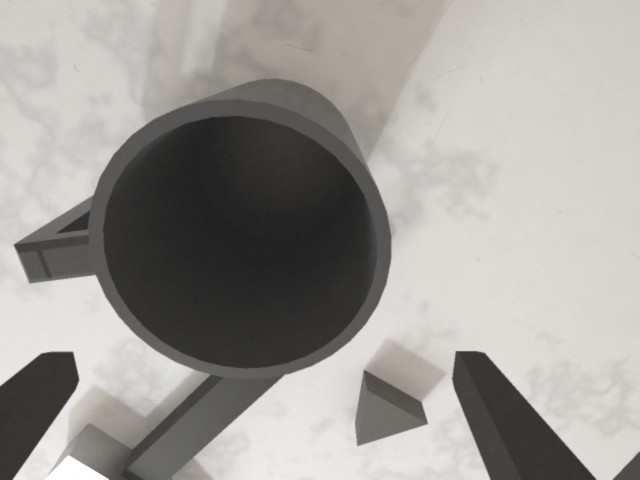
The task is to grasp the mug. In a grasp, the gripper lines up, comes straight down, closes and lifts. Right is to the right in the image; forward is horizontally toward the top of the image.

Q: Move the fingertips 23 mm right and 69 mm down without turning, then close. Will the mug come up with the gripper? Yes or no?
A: Yes

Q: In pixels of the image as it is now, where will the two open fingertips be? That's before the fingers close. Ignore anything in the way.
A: (246, 237) and (466, 237)

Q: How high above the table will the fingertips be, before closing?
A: 59 mm

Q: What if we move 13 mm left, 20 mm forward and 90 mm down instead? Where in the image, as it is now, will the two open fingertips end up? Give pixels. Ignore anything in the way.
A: (149, 163) and (355, 164)
